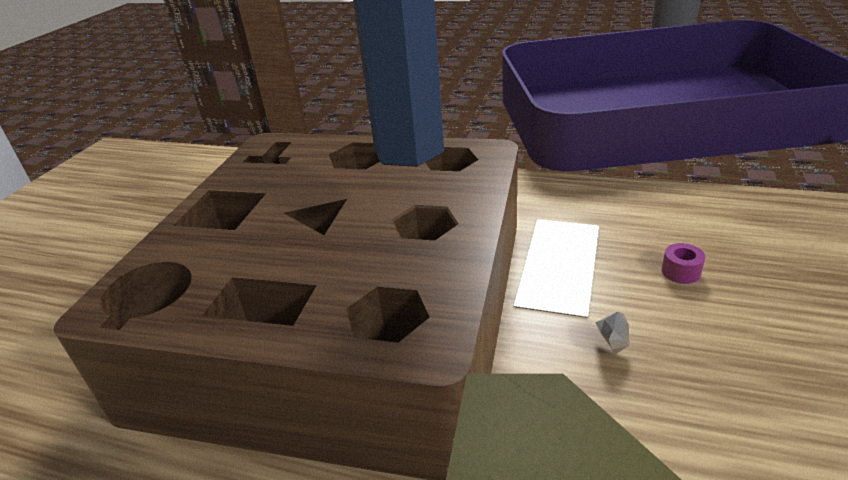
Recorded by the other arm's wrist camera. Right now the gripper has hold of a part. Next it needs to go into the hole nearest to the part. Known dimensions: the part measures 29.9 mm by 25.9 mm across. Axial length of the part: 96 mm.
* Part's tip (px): [408, 152]
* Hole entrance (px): [424, 221]
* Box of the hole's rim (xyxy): [394, 206, 455, 239]
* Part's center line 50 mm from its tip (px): [395, 25]
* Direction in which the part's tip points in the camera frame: [0.08, 0.81, 0.58]
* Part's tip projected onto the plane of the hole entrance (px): [418, 240]

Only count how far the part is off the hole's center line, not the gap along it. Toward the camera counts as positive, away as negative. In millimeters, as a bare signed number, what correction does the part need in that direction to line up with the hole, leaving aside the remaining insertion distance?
-14.5

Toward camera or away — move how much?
14.5 mm away from the camera.
